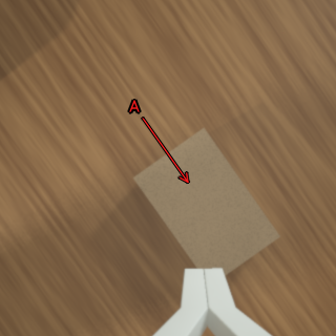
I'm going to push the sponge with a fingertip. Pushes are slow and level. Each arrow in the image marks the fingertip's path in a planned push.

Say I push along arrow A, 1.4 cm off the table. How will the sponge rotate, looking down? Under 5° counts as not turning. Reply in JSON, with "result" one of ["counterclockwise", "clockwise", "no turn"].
{"result": "no turn"}

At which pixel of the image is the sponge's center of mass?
[205, 207]

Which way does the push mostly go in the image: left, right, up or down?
down

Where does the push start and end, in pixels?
From [142, 118] to [187, 182]
